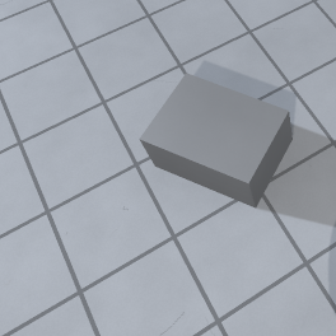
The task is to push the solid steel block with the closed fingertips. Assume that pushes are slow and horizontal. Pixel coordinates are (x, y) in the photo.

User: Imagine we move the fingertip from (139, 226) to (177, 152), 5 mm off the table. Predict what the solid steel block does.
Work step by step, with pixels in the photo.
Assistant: In the photo, it goes mostly up.
The center of mass is at (220, 139). Projected to the push's height, it's at (223, 148).
The push's line passes left of the center of mass.
Pushing up, left of the center of mass, turns it clockwise.
Answer: It slides, and turns clockwise by about 20° (seen from above).
